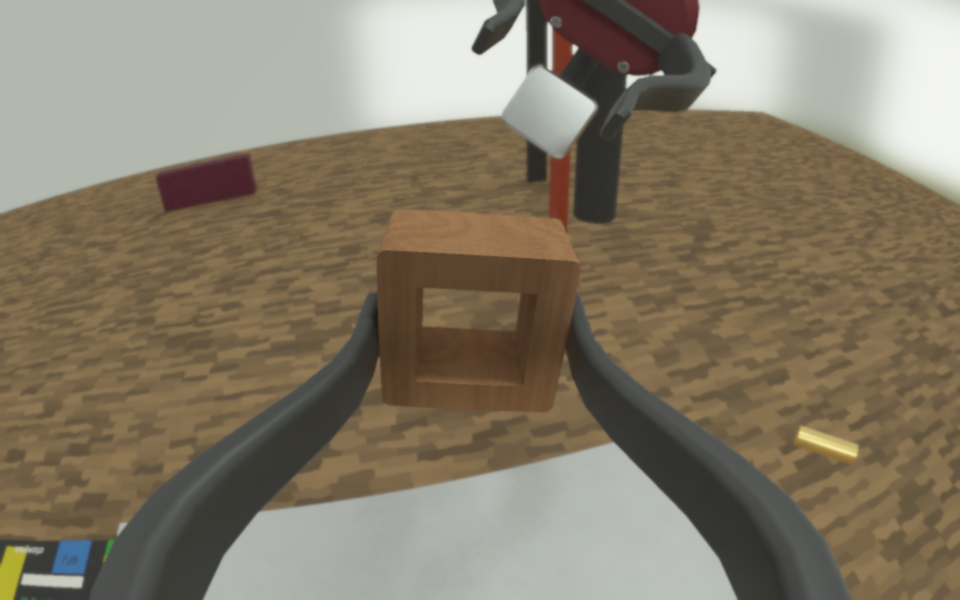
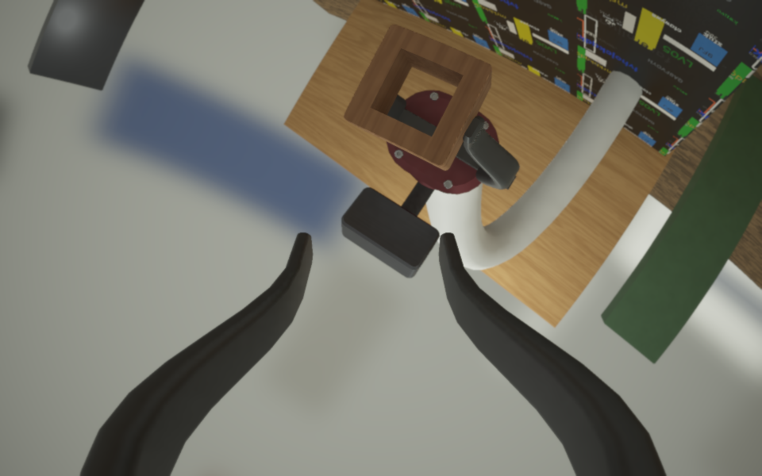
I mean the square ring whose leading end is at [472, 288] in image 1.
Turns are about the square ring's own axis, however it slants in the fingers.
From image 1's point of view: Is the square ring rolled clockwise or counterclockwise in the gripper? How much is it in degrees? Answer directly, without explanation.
clockwise, 4.3°

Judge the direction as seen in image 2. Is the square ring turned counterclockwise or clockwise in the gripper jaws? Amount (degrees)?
counterclockwise, 4.3°

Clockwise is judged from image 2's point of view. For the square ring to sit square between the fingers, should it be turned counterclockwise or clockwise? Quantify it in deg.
clockwise, 4.3°

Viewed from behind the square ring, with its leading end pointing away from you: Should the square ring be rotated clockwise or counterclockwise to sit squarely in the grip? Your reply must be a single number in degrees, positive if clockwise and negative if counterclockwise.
-4.3
